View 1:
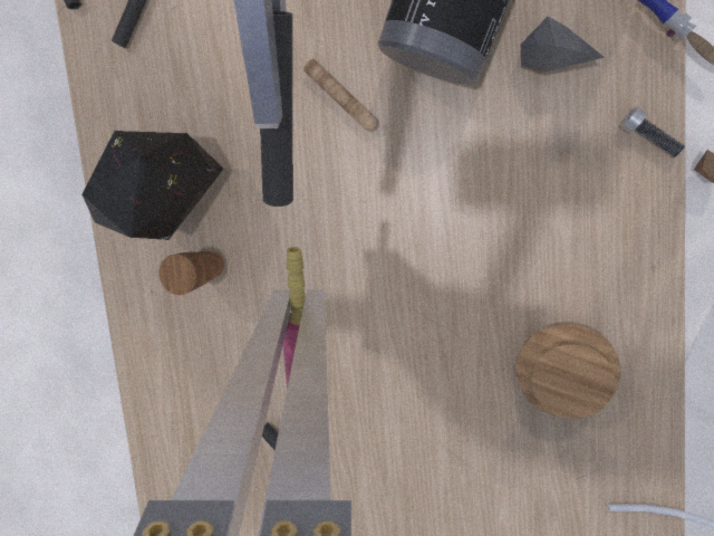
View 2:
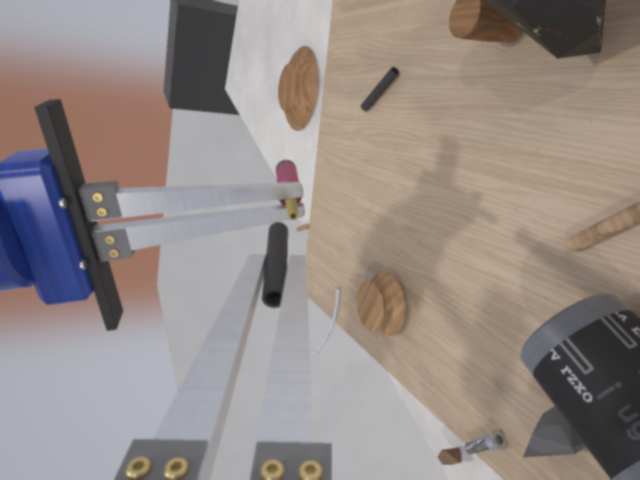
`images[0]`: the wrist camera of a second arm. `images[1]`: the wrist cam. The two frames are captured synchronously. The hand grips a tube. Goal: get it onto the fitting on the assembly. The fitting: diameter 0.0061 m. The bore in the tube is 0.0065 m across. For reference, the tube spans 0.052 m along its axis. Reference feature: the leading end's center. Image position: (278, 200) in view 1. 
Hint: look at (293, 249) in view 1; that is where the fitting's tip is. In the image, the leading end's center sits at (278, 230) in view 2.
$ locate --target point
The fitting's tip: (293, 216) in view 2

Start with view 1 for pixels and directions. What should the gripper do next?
Tilt the tube's tail end 4 degrees left and 5 degrees away from the camera, pivoting on its leading end. Move the tube 3.7 mm right and 7.6 mm away from the camera. Then slide it straight on.
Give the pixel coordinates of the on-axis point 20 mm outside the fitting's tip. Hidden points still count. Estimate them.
(289, 194)
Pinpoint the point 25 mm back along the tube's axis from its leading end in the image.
(276, 119)
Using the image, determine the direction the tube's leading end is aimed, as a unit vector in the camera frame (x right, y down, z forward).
[-0.07, 0.84, 0.54]
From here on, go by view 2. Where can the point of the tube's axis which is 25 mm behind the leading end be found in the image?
(276, 259)
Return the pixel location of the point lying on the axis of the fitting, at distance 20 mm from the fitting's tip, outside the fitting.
(295, 232)
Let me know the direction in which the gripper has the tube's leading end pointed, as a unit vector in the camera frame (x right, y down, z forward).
[-0.05, -0.51, 0.86]
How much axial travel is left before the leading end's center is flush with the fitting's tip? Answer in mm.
21.0 mm
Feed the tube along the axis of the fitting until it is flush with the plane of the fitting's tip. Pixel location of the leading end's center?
(277, 213)
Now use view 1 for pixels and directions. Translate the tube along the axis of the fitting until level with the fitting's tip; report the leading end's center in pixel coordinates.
(283, 261)
